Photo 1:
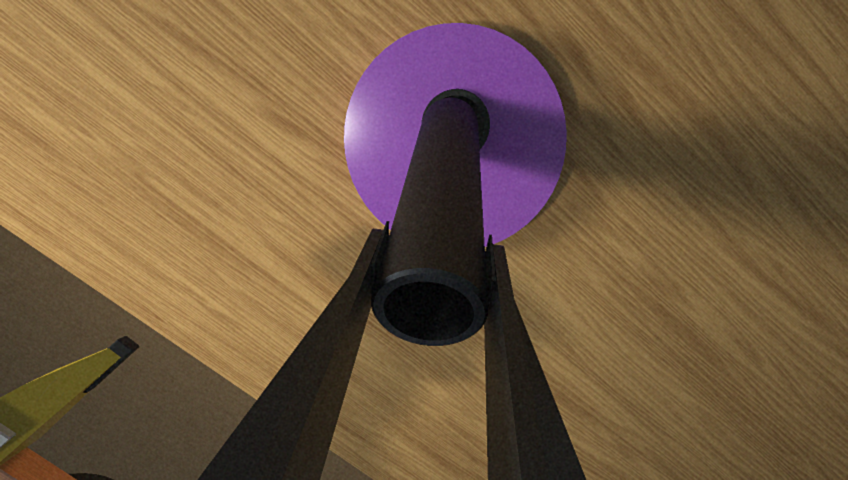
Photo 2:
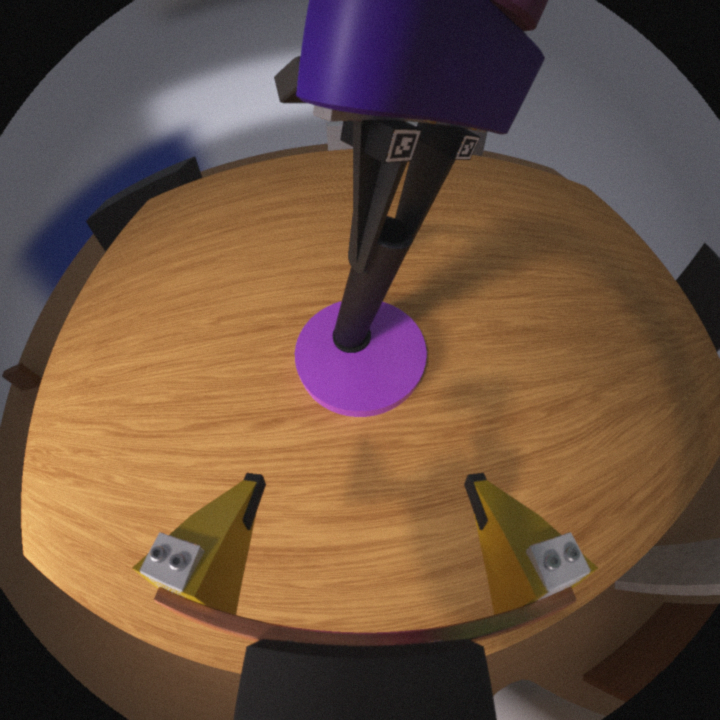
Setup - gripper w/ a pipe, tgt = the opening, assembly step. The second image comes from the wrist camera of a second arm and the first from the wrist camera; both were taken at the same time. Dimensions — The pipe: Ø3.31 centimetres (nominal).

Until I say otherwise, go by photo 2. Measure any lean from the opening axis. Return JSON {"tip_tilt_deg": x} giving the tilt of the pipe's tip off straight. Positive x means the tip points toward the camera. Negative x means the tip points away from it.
{"tip_tilt_deg": -8}
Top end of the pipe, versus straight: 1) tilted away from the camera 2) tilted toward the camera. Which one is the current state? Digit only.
2
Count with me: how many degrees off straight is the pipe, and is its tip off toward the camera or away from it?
8 degrees, away from the camera.
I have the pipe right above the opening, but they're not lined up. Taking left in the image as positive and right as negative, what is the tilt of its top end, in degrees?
-13°
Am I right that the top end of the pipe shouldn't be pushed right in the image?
Yes
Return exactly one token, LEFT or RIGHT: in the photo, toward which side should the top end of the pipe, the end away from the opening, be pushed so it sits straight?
LEFT
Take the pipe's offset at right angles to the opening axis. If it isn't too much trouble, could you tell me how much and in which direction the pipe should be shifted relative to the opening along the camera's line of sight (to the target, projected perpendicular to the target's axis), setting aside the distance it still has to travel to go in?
1.4 mm away from the camera
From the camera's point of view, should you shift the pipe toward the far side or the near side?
The far side
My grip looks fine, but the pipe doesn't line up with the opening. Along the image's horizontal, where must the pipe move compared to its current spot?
To the right of it.
